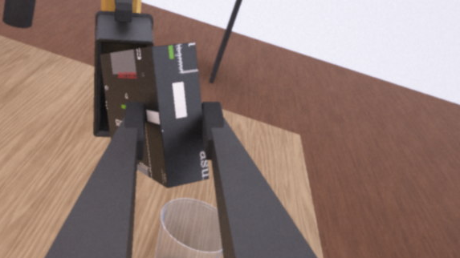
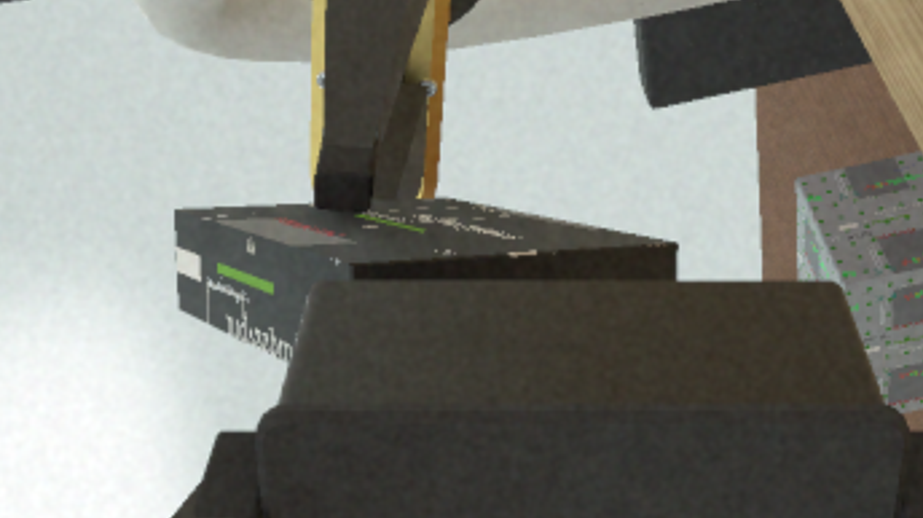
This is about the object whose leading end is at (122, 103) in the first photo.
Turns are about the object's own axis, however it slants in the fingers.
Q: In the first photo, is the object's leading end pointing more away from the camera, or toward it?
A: Away
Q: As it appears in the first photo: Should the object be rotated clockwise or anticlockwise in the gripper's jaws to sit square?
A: Clockwise
